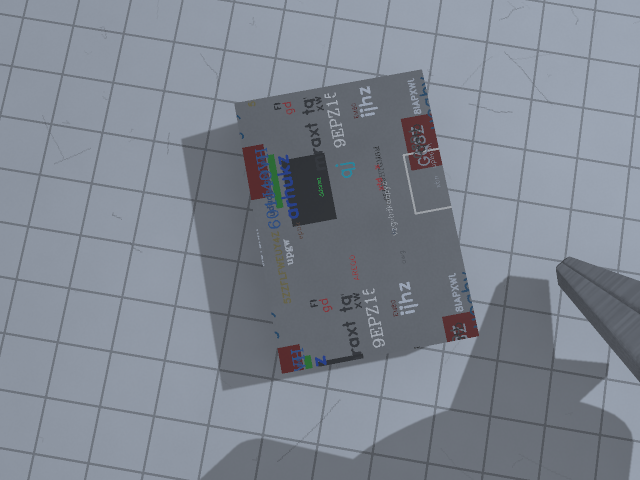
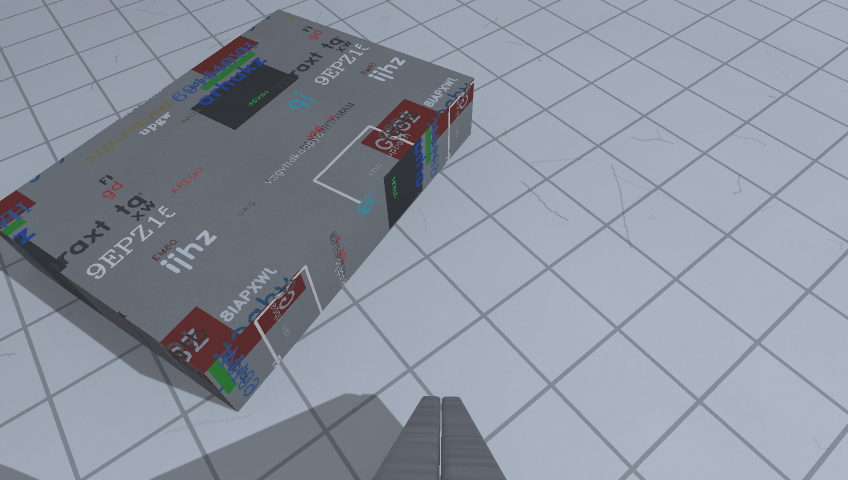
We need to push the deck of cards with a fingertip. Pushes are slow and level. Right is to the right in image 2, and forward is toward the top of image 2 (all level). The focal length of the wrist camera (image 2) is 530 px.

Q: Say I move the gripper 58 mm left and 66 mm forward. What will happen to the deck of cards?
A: It slides, and turns clockwise by about 25° (seen from above).
